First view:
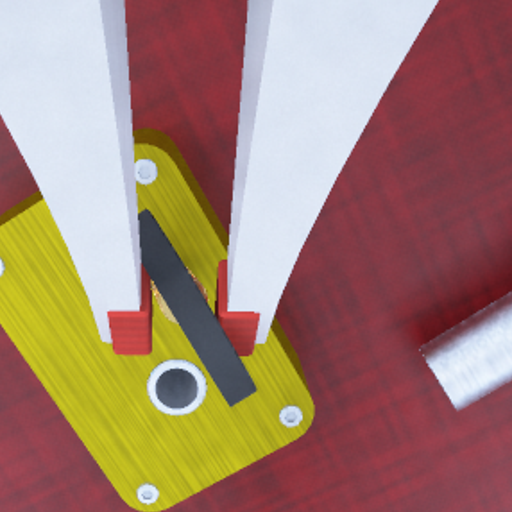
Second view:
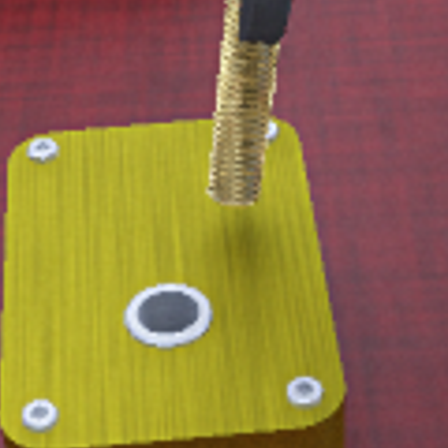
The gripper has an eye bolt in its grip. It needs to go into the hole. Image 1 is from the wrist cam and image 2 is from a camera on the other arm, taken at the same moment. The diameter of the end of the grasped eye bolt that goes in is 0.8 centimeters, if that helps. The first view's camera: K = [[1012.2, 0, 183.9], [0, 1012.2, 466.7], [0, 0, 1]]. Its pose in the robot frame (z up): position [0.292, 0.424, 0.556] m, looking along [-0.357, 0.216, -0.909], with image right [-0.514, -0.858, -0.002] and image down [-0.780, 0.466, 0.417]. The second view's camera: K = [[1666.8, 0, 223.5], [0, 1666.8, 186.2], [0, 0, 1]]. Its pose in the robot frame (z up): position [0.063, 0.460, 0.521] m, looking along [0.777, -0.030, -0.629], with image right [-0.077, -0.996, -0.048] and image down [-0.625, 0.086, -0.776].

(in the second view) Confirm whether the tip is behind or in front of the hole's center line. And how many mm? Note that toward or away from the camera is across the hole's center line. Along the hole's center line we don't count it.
20.6 mm behind

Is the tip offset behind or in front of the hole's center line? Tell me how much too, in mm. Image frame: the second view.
20.6 mm behind

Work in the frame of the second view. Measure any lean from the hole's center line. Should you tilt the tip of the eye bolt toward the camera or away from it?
away

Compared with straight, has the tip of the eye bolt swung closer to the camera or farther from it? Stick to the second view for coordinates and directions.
closer

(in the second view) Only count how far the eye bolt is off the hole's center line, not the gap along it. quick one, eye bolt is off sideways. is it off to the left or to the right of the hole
to the right
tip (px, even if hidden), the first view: x=170, y=280
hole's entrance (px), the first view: x=176, y=388
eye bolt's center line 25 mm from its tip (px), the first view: x=180, y=295
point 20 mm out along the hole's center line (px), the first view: x=175, y=426
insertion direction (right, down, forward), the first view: [0.00, -0.42, 0.91]
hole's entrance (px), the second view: x=168, y=312
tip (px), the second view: x=233, y=193
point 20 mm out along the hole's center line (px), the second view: x=157, y=200
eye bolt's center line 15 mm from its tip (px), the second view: x=243, y=106
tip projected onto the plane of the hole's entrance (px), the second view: x=234, y=211
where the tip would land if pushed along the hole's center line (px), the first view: x=170, y=276

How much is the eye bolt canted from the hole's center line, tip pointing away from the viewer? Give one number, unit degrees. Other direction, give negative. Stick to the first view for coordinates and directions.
9

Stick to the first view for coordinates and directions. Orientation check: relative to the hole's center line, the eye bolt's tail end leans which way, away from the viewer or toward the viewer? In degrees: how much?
9° toward
